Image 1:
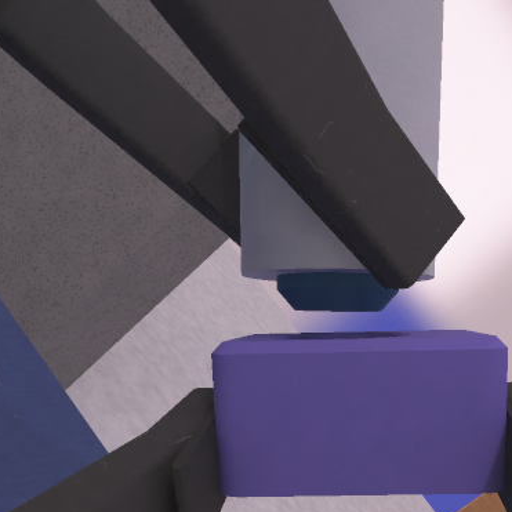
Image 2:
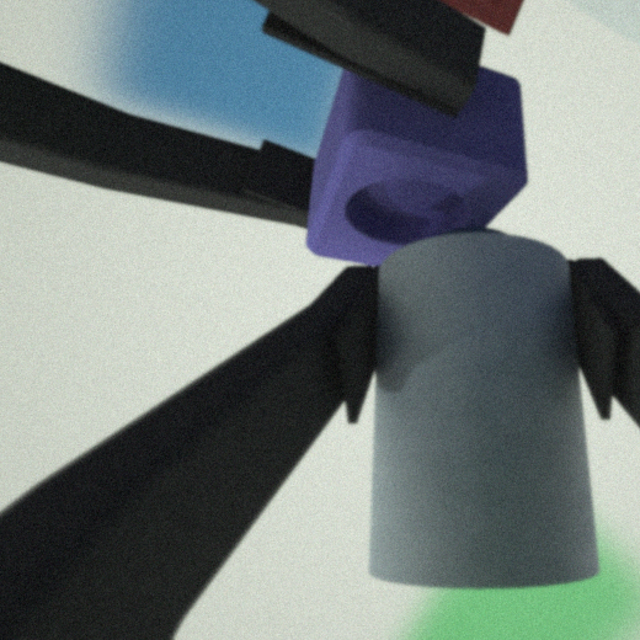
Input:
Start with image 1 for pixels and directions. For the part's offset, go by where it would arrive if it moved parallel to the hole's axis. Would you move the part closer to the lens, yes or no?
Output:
Yes
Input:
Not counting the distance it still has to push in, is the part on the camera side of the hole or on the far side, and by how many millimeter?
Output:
On the far side, 16 mm.
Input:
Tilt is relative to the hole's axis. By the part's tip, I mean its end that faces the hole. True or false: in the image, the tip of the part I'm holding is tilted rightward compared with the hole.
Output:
False
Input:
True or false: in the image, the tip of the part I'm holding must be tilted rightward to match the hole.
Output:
True
